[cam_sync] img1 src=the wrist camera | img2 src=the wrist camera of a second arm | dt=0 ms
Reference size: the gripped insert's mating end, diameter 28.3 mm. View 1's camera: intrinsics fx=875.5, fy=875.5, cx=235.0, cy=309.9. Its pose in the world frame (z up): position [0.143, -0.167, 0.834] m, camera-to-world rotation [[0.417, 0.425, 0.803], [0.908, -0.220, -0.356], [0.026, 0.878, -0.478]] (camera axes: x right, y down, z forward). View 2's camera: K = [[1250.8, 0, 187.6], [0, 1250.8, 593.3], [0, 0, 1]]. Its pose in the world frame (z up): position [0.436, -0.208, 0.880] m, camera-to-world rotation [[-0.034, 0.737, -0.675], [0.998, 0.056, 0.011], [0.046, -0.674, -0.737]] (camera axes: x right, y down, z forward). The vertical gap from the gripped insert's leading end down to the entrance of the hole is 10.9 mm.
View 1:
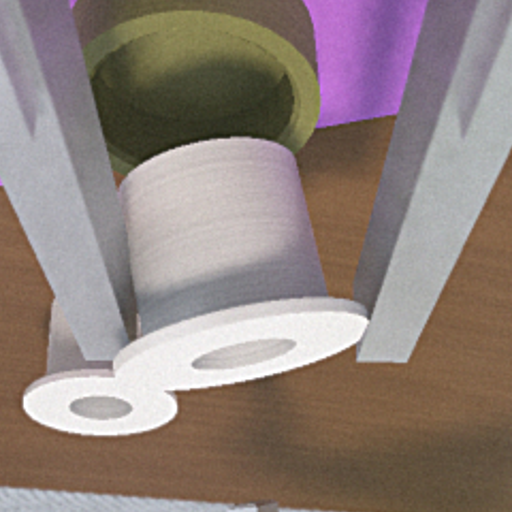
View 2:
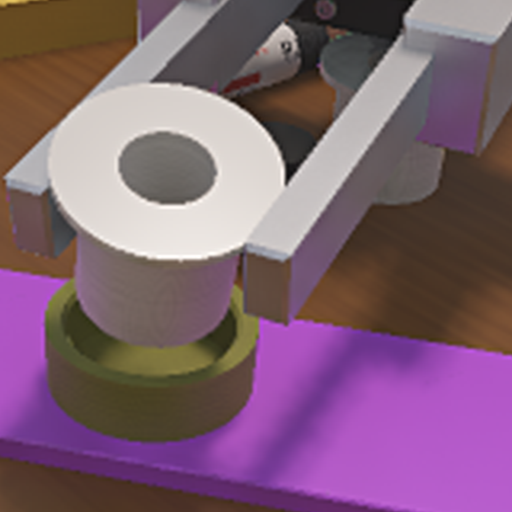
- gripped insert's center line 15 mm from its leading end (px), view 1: [226, 272]

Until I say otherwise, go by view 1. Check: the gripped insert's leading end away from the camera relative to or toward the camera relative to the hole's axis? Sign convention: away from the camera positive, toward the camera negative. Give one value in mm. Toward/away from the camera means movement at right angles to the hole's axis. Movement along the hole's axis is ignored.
4.2
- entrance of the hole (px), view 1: [191, 111]
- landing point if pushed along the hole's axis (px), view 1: [206, 128]
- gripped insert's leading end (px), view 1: [207, 182]
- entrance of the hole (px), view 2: [152, 319]
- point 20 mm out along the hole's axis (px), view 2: [154, 225]

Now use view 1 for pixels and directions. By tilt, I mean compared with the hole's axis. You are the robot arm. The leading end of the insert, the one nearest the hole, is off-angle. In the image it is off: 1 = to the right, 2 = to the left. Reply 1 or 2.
2

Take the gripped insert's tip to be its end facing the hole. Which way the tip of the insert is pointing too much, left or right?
It points too much to the left.
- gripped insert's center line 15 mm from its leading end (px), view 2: [160, 226]
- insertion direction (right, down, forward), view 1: [-0.03, -0.88, 0.48]
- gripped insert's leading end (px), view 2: [153, 285]

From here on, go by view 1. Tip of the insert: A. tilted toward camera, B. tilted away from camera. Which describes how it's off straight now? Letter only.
A

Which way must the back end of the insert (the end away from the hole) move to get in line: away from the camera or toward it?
Toward it
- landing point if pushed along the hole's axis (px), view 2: [152, 334]

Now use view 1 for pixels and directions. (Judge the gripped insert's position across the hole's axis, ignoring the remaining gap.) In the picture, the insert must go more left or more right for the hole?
More left

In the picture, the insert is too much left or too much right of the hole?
Too much right
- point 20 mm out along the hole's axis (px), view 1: [191, 215]

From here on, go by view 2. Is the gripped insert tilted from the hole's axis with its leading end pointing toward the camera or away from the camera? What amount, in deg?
16° away

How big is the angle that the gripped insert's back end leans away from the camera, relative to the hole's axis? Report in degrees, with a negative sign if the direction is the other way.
-16
